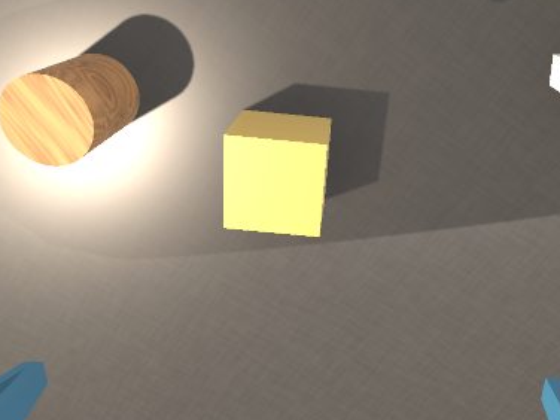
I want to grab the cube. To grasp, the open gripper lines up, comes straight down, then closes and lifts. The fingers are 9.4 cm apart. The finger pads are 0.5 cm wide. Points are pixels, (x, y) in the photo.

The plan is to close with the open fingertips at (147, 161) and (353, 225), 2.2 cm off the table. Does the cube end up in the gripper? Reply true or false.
true
